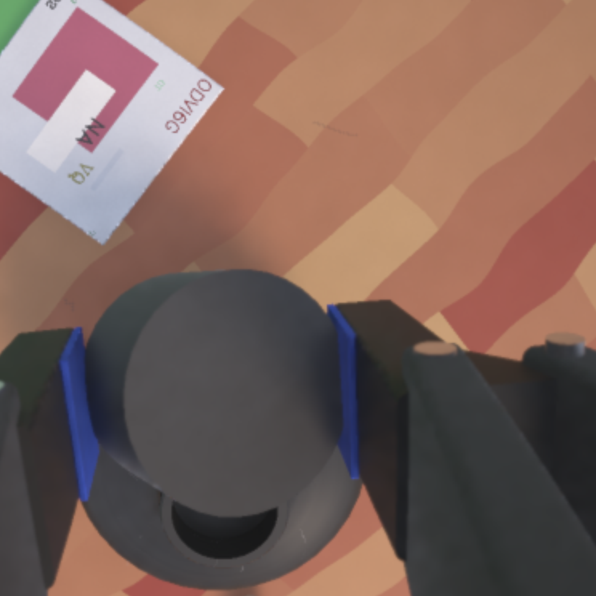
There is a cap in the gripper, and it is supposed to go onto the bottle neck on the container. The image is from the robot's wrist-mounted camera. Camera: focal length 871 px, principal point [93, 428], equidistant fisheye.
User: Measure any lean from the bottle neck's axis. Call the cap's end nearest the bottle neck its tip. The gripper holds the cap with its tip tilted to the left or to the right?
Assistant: The tip is tilted to the left.
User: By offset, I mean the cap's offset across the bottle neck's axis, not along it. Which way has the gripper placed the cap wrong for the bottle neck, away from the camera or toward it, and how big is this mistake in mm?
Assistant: Toward the camera, 41.6 mm.
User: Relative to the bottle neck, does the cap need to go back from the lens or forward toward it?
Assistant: Back from the lens, 41.6 mm.
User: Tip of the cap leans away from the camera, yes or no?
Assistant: Yes
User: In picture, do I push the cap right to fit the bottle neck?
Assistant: Yes
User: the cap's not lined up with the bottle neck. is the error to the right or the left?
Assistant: to the left
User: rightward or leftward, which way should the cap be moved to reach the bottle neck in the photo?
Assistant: rightward
